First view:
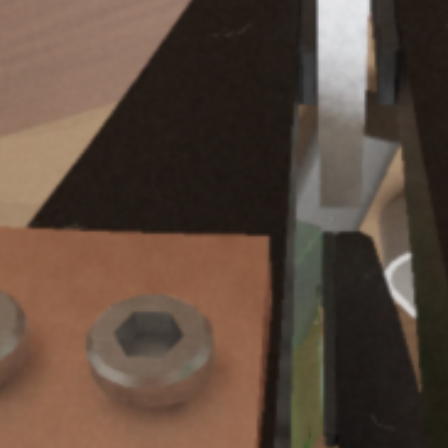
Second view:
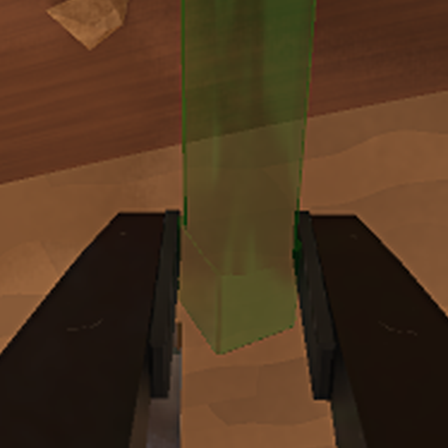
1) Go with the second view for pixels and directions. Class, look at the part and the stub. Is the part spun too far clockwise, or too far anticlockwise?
anticlockwise
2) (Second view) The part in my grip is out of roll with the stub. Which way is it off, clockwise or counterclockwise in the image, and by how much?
Counterclockwise, by 28°.
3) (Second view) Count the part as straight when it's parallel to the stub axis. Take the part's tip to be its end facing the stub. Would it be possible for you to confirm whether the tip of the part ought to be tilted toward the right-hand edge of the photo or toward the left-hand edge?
It ought to be tilted toward the left-hand edge.
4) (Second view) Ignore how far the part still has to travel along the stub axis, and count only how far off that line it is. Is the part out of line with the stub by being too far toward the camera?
Yes
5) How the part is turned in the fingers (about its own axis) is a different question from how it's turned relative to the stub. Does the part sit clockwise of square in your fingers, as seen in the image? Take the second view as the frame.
No
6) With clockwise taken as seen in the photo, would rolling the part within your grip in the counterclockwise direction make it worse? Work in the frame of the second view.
Yes
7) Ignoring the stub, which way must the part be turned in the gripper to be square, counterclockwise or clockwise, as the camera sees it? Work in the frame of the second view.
It must be turned clockwise in the gripper.
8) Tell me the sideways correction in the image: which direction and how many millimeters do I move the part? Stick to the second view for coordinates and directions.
Left, 8.6 mm
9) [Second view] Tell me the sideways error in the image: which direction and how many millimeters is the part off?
Right, 8.6 mm
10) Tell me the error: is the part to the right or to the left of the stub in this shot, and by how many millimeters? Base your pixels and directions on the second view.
To the right, 8.6 millimeters
